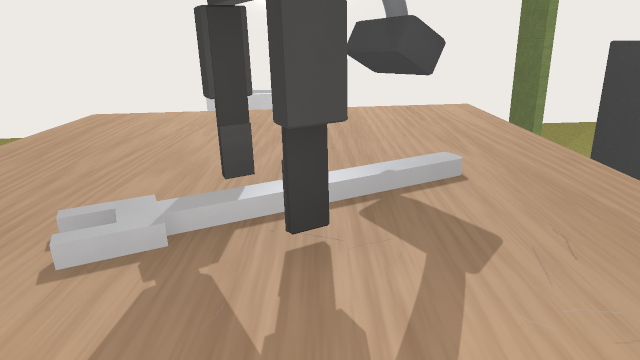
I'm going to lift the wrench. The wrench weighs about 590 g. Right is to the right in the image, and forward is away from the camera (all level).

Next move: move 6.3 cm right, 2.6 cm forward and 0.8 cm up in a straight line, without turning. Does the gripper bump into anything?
No.
